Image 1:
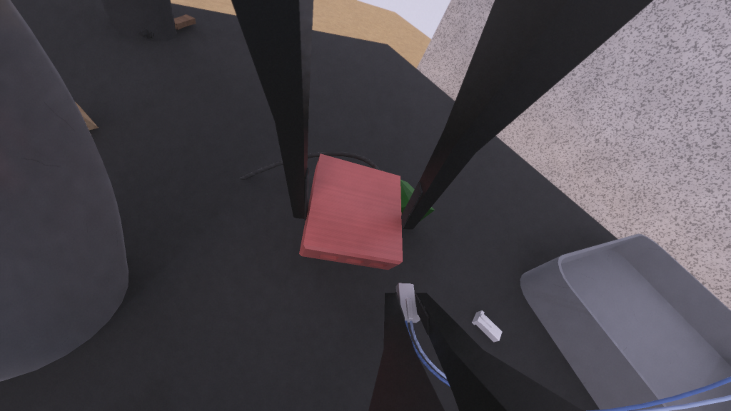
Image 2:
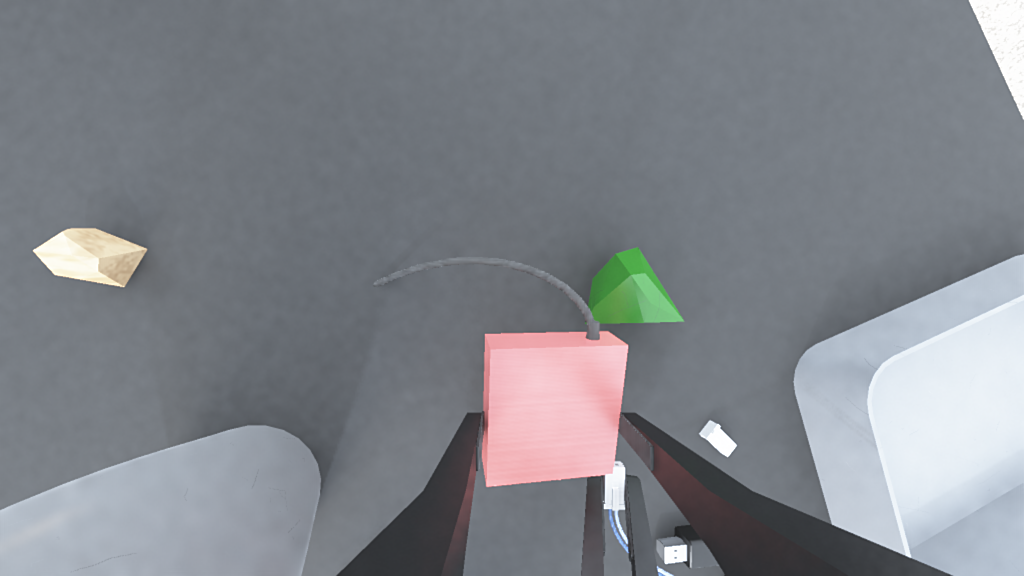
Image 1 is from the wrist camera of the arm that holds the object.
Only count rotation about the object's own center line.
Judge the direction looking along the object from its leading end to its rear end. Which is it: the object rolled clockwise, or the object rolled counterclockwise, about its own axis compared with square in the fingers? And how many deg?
12° counterclockwise

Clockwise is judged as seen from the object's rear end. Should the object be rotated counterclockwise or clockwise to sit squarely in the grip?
Counterclockwise

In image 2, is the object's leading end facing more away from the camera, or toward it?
Toward
